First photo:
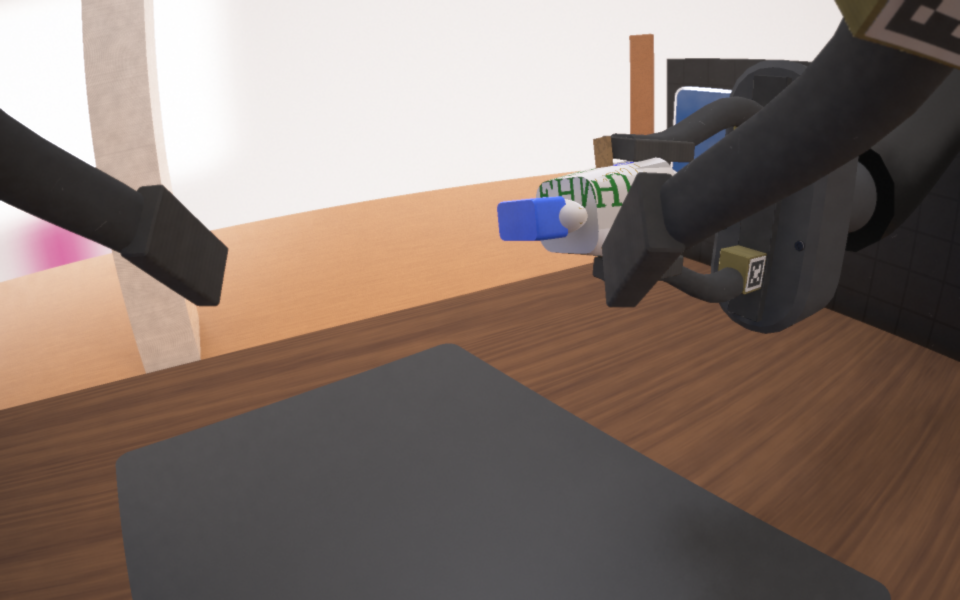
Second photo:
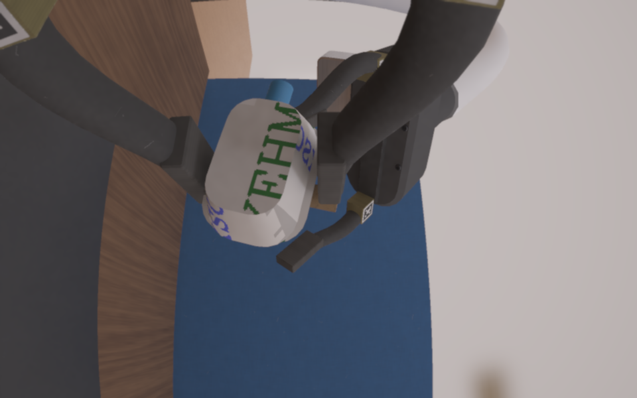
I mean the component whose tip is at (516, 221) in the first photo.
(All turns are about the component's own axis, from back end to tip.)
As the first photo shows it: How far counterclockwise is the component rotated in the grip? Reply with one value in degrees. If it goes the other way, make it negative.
12.3
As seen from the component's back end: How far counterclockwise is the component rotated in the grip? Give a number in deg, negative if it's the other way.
-12.3
